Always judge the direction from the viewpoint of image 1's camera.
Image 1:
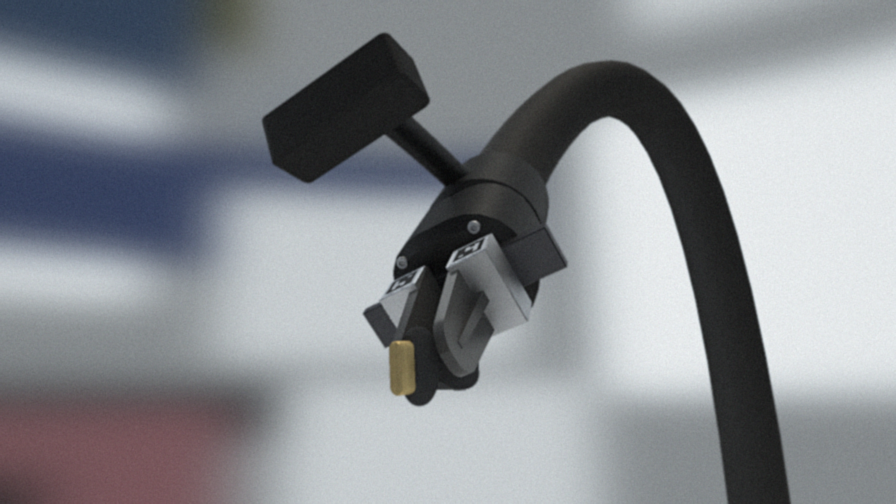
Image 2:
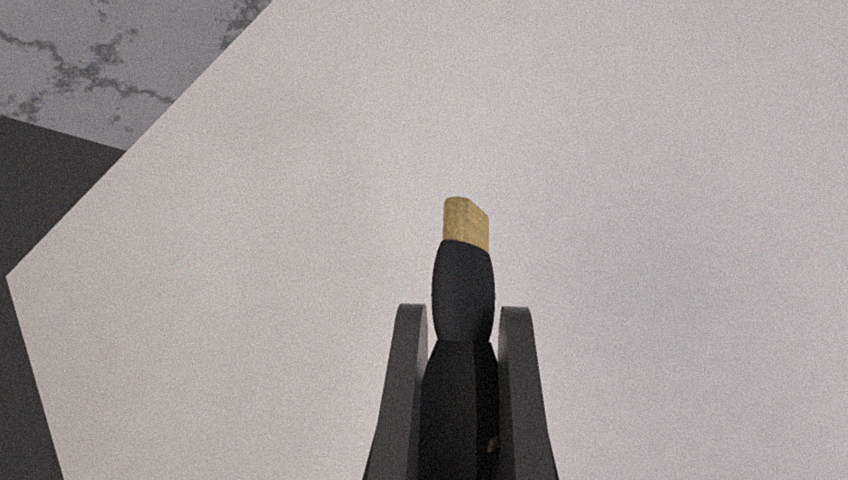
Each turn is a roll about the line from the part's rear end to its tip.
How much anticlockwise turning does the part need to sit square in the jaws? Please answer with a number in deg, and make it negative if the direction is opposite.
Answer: 19
